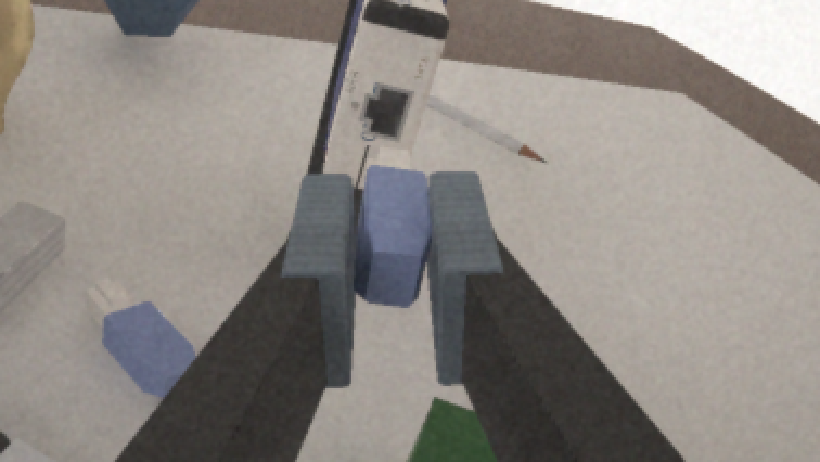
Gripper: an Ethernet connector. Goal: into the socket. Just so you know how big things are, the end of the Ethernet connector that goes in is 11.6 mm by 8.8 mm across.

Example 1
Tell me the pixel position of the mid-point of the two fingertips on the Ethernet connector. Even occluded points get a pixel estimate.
(391, 227)

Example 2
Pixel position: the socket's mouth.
(388, 113)

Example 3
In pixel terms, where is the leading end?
(390, 170)

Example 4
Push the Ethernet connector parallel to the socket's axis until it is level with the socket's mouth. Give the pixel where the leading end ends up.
(389, 138)

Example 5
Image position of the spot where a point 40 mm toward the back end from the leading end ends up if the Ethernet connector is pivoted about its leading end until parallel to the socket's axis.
(392, 269)

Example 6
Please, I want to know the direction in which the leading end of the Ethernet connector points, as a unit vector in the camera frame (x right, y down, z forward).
[0.00, -0.33, 0.95]

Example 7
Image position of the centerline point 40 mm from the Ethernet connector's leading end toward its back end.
(392, 269)

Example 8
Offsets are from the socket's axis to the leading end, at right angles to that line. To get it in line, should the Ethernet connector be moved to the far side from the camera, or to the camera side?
To the camera side, 7 mm.

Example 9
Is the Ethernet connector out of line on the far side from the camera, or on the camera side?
On the far side from the camera, 7 mm.
